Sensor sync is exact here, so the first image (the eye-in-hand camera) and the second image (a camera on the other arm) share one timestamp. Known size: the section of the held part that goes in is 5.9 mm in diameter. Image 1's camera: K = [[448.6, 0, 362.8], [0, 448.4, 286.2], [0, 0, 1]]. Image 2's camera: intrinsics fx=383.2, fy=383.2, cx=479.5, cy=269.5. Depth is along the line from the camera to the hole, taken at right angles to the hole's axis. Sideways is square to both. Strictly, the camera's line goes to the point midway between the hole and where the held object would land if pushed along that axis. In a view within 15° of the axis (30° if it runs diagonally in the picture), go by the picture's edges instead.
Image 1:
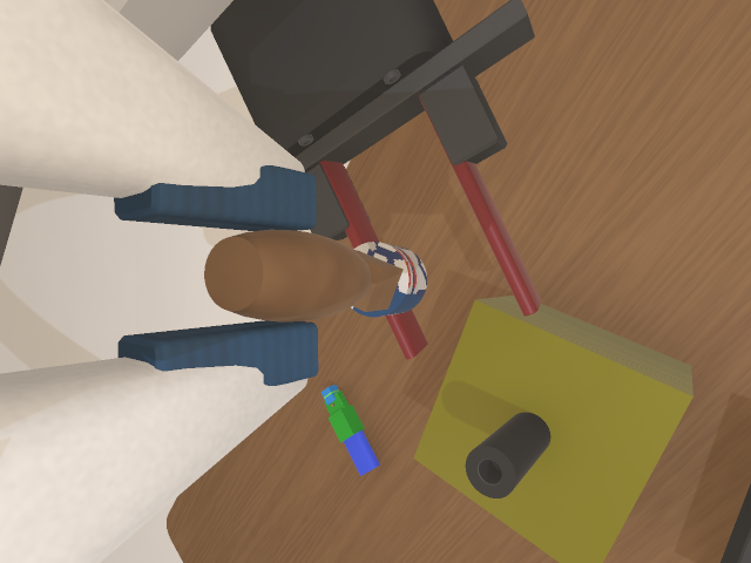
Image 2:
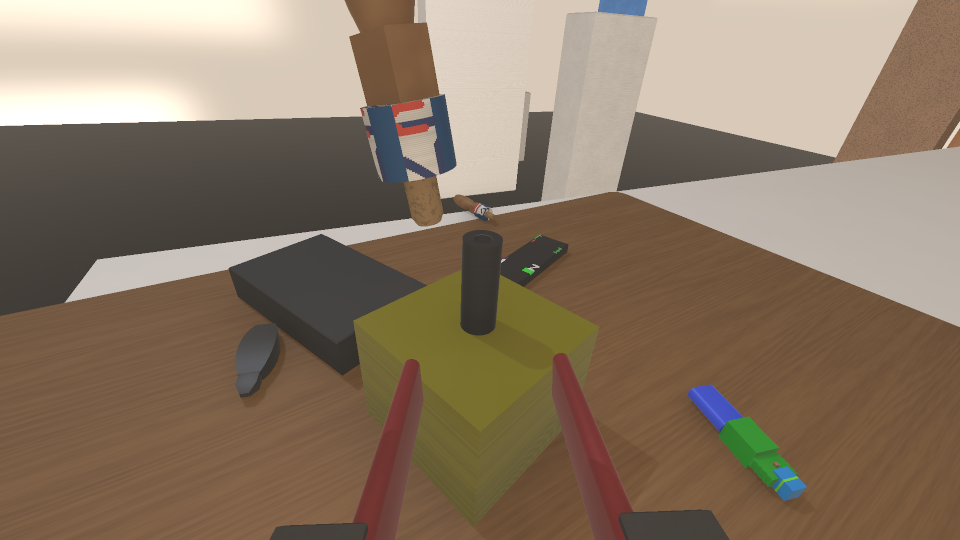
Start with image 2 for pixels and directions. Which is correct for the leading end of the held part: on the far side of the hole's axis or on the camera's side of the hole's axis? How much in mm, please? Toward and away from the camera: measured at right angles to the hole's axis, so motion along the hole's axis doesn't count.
camera's side, 50.4 mm
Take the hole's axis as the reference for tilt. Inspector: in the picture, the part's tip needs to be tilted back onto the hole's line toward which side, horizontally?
Left
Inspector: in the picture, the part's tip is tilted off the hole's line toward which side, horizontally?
Right
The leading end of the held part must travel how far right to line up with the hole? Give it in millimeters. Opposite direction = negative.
13.0
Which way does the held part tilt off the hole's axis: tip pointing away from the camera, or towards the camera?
towards
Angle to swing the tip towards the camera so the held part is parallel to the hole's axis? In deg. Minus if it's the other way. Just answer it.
-3
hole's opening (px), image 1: (489, 472)
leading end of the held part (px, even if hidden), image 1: (409, 280)
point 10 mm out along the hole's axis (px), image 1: (475, 486)
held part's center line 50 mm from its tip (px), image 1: (279, 275)
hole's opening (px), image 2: (482, 238)
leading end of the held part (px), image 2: (429, 221)
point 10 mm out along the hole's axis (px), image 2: (484, 211)
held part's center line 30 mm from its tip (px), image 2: (388, 36)
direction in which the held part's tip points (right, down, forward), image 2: [0.14, 0.87, 0.47]
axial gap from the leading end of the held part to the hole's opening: 28.1 mm
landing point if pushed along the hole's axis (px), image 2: (431, 336)
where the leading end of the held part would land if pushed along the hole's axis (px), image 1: (460, 279)
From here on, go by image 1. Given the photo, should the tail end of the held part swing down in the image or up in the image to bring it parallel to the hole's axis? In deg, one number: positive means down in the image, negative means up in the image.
-4
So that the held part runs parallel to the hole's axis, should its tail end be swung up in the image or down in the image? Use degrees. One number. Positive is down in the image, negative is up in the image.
-4
